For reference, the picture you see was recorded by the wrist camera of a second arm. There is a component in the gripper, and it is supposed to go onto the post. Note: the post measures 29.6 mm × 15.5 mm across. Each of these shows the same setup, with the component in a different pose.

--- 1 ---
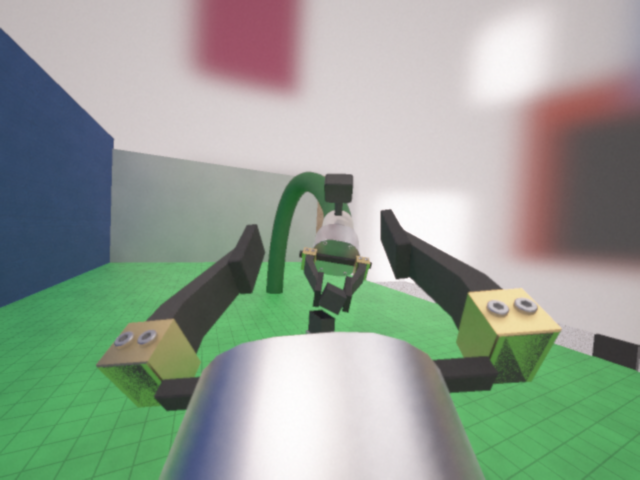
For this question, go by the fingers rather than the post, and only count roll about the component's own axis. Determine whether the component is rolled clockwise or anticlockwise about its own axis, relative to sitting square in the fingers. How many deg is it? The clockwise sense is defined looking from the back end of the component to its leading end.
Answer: 0.2 degrees clockwise

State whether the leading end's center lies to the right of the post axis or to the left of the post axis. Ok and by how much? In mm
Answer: 6.5 mm right
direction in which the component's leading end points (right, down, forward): [-0.44, 0.90, 0.04]

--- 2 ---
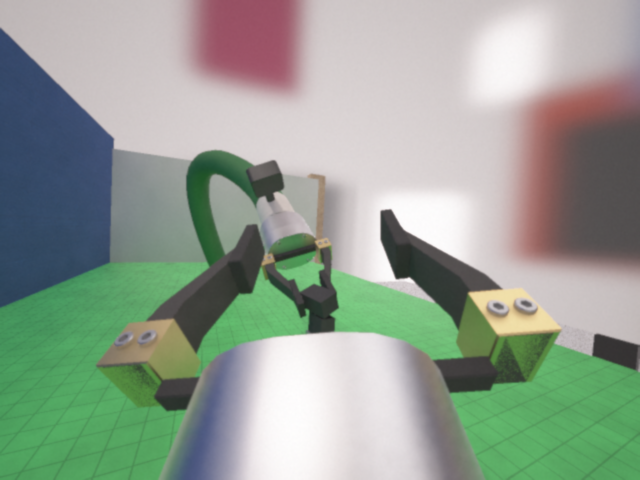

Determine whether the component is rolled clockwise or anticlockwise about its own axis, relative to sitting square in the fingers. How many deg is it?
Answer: 23.2 degrees anticlockwise

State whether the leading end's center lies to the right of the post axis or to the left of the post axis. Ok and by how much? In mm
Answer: 1.8 mm left

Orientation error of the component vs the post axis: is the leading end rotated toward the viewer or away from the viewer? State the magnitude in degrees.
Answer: 17.3 degrees away
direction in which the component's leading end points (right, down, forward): [0.18, 0.93, 0.32]

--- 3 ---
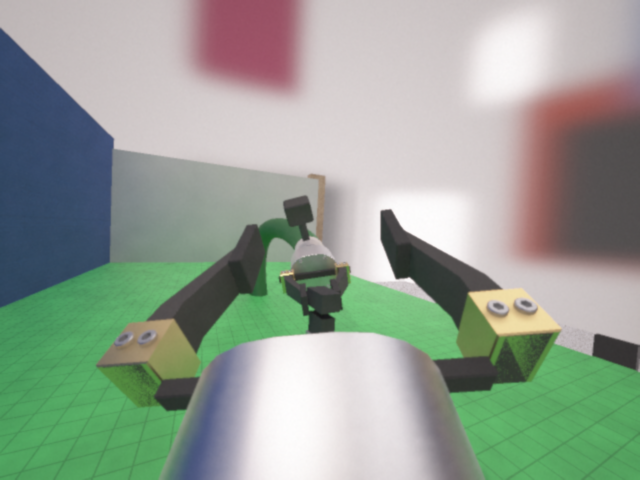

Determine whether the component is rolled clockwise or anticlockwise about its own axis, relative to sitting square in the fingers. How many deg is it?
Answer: 23.1 degrees anticlockwise

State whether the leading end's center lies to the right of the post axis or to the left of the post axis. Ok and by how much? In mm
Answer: 0.4 mm right

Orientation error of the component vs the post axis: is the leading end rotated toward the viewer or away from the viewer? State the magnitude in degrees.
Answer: 0.4 degrees away
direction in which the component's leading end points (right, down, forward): [-0.05, 1.00, 0.04]

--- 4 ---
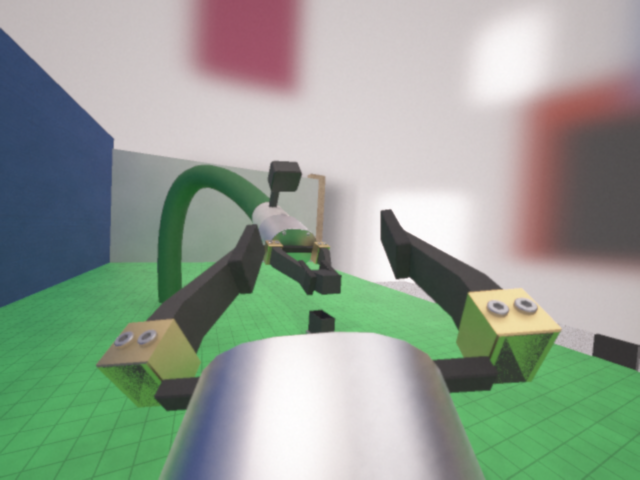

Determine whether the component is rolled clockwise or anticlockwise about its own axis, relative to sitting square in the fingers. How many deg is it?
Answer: 0.0 degrees

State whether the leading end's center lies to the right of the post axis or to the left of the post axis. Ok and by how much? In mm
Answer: 0.0 mm

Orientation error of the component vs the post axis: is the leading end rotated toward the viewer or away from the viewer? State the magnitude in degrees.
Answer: 0.0 degrees
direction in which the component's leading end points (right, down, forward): [-0.05, 1.00, 0.04]
